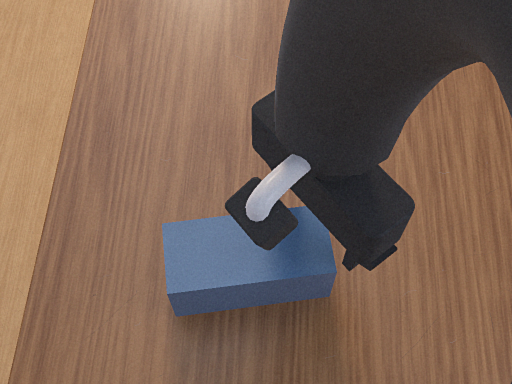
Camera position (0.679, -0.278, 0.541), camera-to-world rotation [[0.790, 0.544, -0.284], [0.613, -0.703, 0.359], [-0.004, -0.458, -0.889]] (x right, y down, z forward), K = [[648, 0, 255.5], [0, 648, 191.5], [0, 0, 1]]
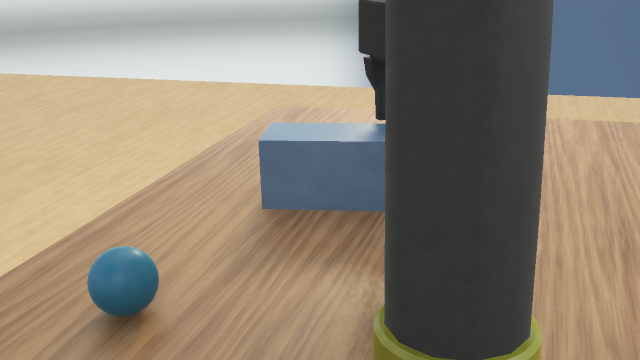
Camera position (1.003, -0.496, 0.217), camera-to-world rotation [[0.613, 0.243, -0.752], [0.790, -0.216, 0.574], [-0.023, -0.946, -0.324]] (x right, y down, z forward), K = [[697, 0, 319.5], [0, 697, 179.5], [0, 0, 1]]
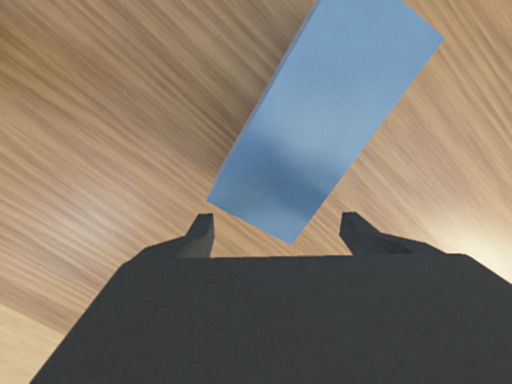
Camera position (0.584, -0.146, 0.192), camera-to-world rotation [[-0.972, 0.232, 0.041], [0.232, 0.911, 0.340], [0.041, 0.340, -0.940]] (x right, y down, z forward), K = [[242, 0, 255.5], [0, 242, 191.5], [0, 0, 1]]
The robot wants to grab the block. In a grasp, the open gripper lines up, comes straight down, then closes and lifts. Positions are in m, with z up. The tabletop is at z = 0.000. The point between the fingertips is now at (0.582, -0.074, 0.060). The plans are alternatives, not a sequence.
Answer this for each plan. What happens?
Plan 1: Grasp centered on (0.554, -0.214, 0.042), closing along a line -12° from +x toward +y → The fingers miss it, and close on air.
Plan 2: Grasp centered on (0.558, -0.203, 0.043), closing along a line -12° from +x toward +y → A finger hits the block on the way in.
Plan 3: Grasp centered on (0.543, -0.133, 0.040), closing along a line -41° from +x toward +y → It's held firmly, and lifts cleanly.
